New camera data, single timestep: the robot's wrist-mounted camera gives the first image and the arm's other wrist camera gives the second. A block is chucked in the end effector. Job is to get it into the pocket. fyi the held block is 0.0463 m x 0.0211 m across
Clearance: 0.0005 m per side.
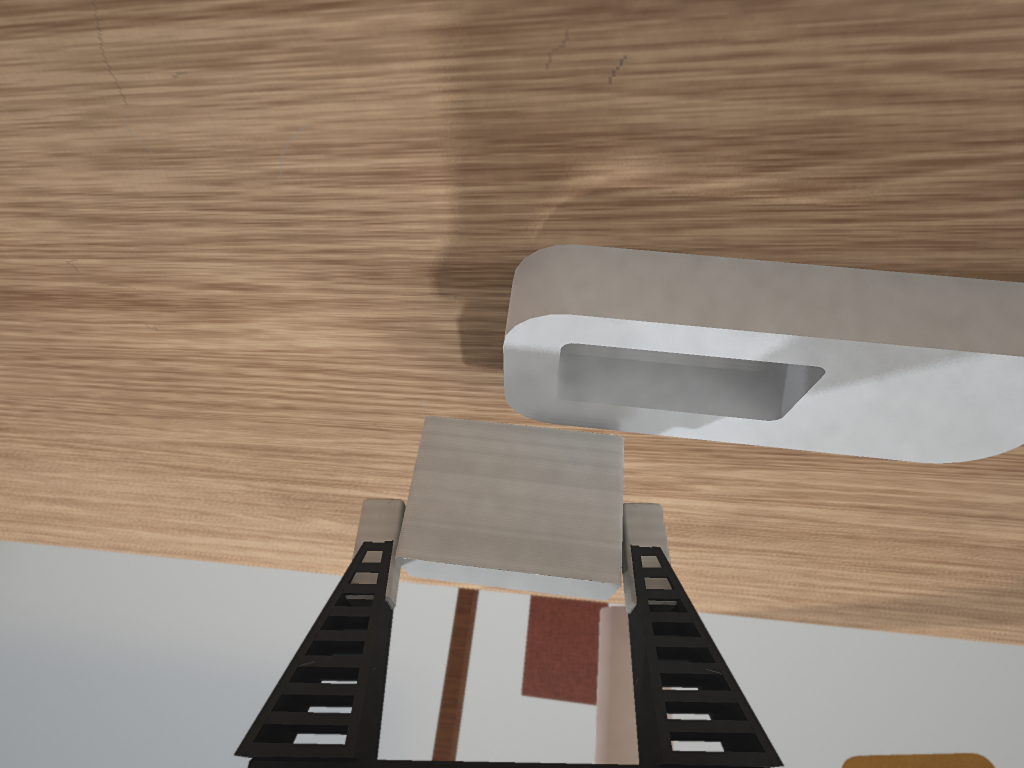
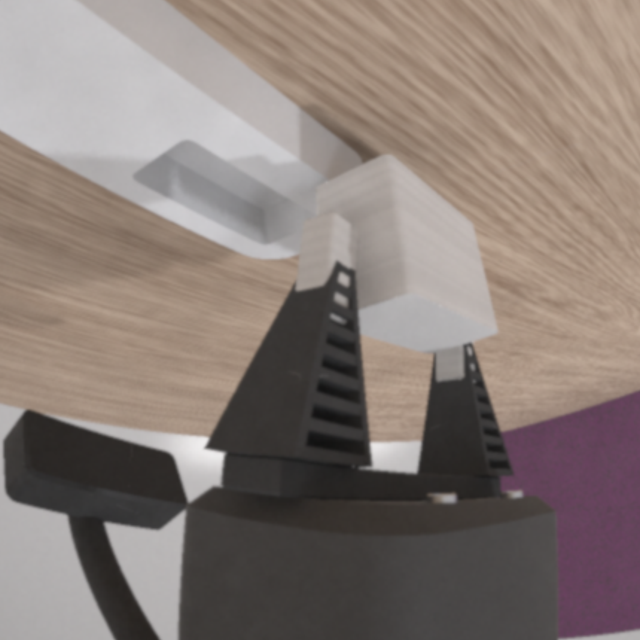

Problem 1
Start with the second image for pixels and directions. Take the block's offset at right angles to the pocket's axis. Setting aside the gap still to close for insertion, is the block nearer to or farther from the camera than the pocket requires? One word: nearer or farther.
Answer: farther
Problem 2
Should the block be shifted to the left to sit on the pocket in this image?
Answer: Yes
